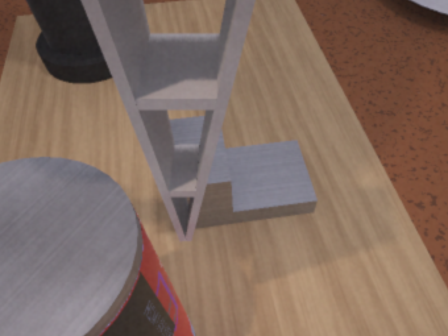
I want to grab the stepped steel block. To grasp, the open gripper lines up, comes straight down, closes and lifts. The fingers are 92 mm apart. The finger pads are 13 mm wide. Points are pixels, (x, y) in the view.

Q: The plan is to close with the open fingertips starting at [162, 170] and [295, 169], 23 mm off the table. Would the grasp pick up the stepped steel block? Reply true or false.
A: true
